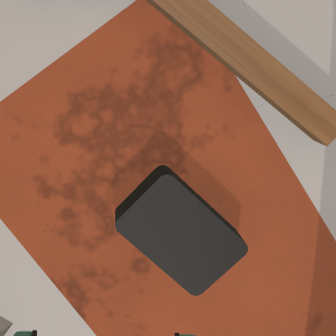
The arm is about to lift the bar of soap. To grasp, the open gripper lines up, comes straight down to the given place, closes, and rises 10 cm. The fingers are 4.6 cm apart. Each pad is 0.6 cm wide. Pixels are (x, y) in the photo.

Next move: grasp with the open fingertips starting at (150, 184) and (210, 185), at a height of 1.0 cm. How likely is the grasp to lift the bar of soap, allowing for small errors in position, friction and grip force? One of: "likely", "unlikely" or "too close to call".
unlikely
